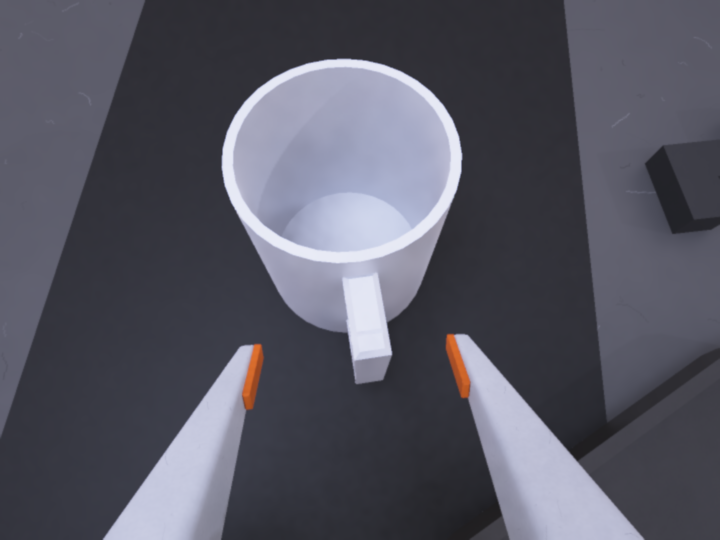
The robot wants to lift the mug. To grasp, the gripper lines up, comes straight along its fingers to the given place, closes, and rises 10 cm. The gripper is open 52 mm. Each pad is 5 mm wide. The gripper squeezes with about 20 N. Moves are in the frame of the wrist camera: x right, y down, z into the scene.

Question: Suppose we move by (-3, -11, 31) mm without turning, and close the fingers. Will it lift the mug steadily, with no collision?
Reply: Yes.
